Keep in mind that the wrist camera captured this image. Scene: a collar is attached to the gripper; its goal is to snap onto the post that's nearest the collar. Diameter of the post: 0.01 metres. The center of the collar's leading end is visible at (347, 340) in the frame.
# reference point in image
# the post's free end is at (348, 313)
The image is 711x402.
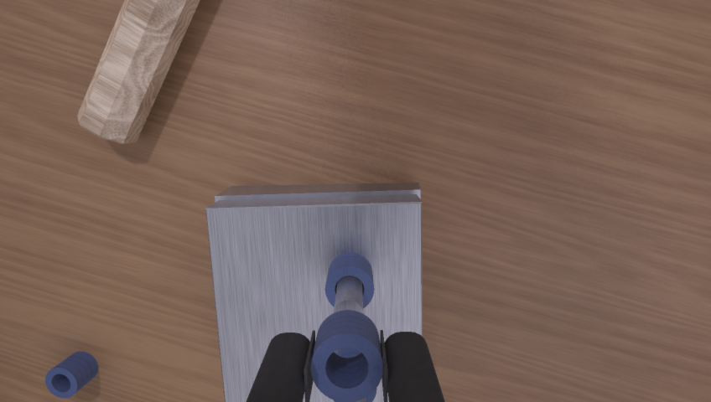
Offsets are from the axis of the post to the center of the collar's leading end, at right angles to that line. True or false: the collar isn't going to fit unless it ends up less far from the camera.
True
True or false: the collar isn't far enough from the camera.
False
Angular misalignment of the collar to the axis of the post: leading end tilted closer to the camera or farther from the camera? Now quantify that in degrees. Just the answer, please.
Farther, 5.1 deg
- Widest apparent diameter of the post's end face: 29 px
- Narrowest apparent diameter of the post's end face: 27 px
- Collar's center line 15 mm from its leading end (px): (347, 362)
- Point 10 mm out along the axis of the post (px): (347, 327)
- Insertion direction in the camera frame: [0.00, -0.19, 0.98]
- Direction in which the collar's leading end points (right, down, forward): [-0.01, -0.10, 0.99]
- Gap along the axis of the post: 16.3 mm
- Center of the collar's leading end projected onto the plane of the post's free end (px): (348, 316)
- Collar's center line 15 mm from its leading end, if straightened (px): (346, 367)
